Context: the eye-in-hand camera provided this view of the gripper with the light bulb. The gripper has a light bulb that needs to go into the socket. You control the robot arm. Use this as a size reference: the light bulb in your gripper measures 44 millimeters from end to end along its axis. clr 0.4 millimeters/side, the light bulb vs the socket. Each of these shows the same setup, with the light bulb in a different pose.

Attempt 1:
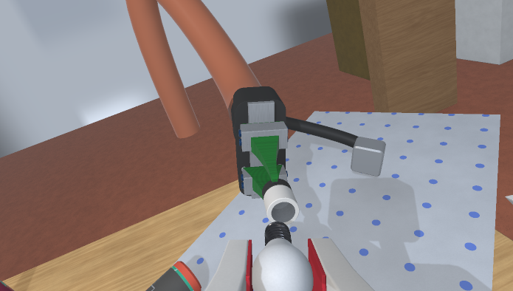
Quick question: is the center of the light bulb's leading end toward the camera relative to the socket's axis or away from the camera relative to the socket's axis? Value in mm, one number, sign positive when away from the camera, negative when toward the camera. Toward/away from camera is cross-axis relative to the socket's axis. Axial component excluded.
-3

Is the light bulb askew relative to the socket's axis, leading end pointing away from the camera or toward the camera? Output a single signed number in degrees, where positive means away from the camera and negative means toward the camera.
3

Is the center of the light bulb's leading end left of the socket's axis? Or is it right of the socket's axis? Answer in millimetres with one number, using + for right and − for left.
-7

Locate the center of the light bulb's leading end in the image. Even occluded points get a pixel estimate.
[277, 231]

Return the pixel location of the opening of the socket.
[283, 212]

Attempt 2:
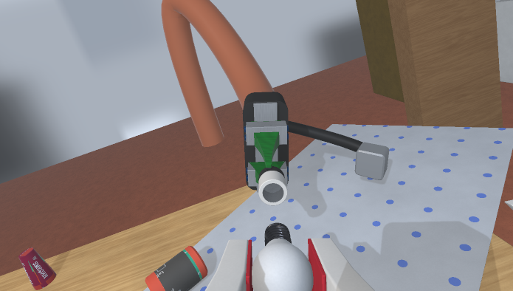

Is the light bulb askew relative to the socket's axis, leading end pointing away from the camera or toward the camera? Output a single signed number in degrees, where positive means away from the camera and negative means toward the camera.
0

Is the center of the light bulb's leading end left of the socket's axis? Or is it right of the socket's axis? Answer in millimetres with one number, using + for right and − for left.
0

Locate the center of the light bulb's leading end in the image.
[277, 233]

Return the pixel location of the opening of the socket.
[273, 192]

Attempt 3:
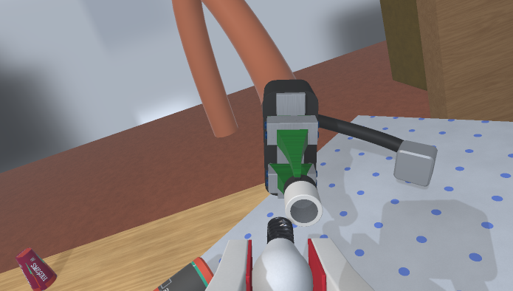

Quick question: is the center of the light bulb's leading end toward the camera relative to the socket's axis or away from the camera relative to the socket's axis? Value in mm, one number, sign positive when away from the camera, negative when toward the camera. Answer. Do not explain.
6

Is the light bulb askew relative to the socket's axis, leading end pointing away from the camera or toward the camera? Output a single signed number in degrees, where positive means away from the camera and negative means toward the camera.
-12

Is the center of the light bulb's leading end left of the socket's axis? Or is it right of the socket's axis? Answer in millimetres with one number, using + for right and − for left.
-14

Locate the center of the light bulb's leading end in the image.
[279, 225]

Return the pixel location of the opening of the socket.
[304, 211]

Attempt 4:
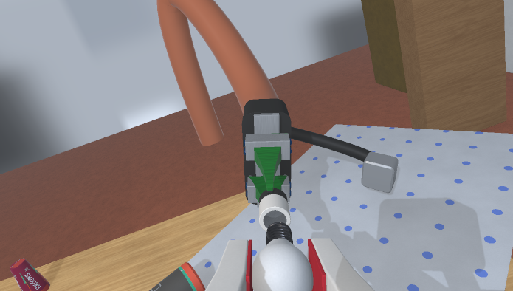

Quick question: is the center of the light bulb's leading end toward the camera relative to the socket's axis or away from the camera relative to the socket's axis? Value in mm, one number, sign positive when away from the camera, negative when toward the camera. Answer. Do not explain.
-10

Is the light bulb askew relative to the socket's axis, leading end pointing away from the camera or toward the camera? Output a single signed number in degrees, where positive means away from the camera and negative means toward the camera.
1

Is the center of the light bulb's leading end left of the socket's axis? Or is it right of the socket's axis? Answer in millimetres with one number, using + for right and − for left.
2

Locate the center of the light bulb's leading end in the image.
[278, 232]

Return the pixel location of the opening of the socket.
[274, 220]
